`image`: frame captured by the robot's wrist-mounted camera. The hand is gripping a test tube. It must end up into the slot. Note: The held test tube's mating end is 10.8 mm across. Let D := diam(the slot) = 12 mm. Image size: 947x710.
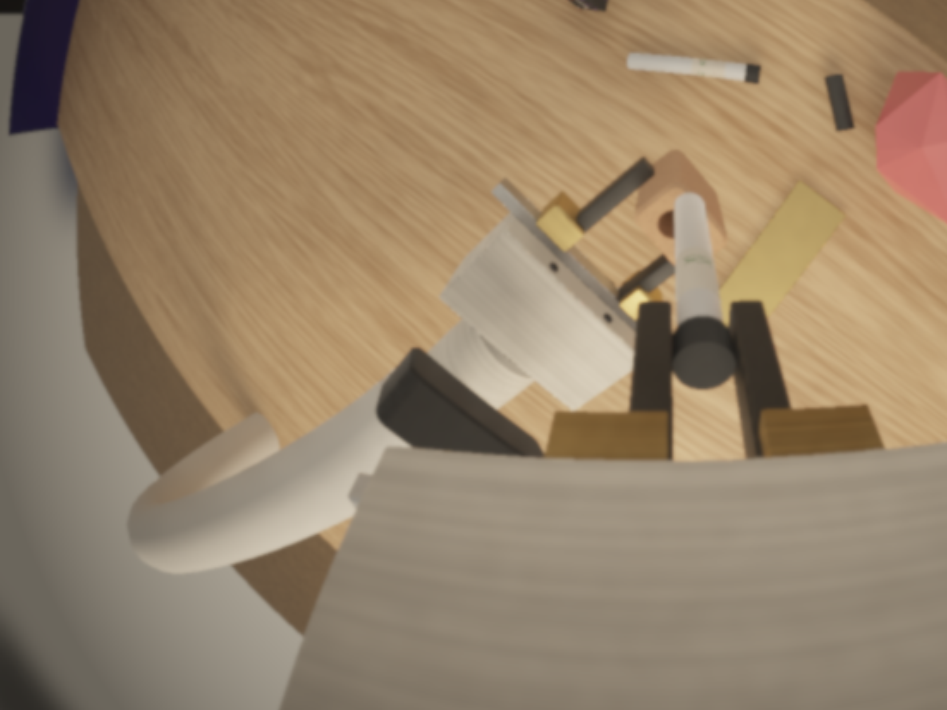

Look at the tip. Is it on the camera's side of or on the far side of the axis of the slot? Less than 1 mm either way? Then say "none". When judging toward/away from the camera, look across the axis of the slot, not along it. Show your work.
Tip at [689, 206], slot at [673, 224]
Gap along the axis ≈ 8.0 mm
Pushed straight in, it lands at [688, 198]
Its miss has a component of 25.6 px towards the camera
Scale that way ≈ 2.48 px/mm
Offset = 25.6 / 2.48 = 10.3 mm
Answer: camera's side
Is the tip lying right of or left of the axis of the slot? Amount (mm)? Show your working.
Tip at [689, 206], slot at [673, 224]
Gap along the axis ≈ 8.0 mm
Pushed straight in, it lands at [688, 198]
Its miss has a component of 16.6 px right
Scale that way ≈ 2.69 px/mm
Offset = 16.6 / 2.69 = 6.2 mm
Answer: 6.2 mm right
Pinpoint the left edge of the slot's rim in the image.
[657, 225]
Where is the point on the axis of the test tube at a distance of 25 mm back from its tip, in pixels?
[692, 236]
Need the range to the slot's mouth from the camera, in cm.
19.1 cm
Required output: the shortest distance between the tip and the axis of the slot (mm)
12.0
